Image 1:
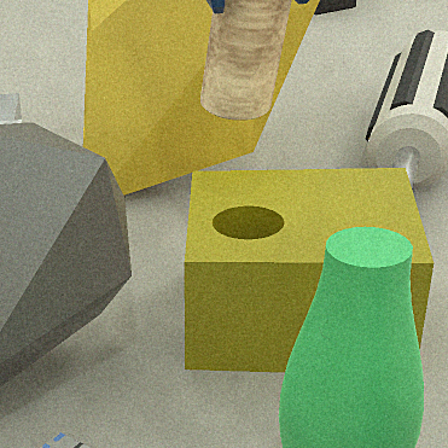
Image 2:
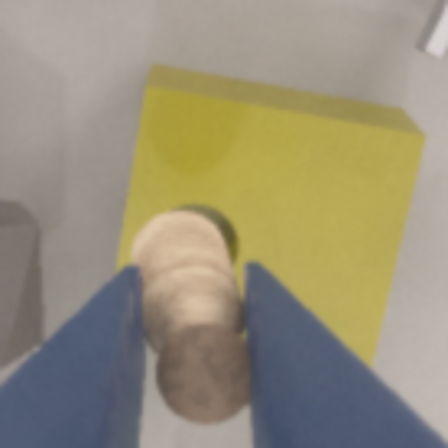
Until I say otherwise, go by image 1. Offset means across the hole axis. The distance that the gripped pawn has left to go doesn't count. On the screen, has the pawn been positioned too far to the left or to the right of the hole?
It has been positioned too far to the left.

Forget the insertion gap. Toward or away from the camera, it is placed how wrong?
Too far away from the camera

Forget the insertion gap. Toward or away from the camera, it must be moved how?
Toward the camera

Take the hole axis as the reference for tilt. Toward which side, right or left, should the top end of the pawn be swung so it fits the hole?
left

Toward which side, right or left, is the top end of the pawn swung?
right

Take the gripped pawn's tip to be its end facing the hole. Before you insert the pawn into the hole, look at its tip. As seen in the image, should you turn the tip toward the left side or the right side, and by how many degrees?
The right side, 7 degrees

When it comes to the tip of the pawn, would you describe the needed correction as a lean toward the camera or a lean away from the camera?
Toward
